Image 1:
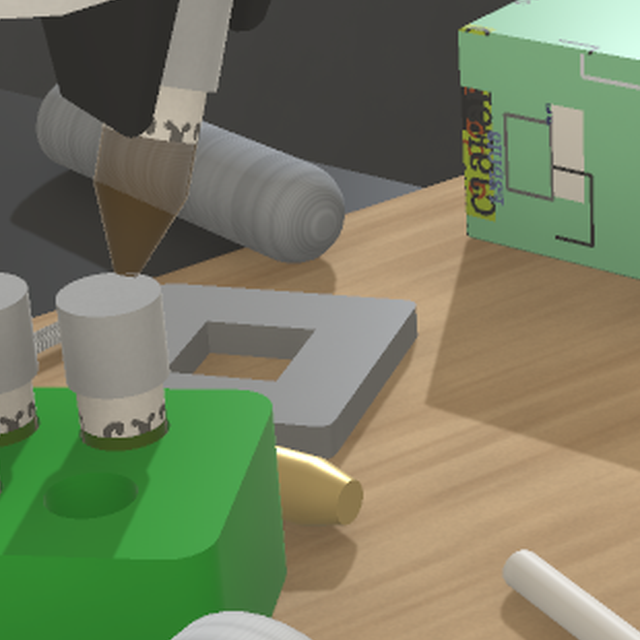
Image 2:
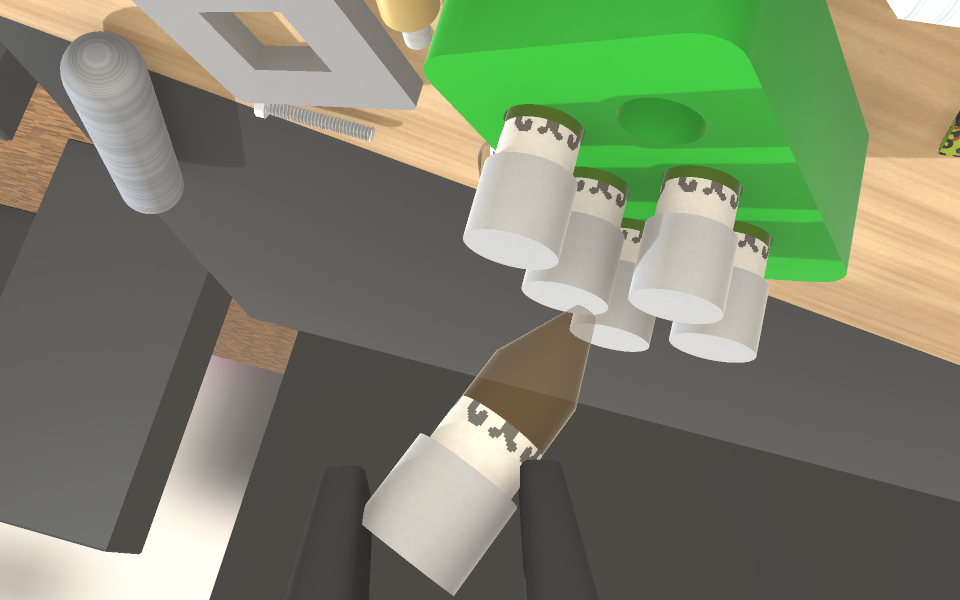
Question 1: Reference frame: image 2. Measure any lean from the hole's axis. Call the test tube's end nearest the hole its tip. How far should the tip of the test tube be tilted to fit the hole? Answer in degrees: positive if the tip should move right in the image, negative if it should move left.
-22°

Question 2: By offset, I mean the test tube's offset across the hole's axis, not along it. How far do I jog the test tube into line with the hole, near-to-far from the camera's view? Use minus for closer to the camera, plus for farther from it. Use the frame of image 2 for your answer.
+8.1 mm

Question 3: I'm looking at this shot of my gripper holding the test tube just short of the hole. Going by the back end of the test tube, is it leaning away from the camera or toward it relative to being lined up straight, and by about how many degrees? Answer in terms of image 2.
Toward the camera, 2°

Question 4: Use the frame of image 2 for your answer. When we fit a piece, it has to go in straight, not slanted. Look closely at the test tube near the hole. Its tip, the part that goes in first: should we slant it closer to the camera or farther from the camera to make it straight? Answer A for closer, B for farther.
A

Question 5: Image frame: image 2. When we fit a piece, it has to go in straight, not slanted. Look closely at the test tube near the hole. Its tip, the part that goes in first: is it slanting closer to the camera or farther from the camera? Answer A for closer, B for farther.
B

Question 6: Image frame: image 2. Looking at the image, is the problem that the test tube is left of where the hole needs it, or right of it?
It's left of it.
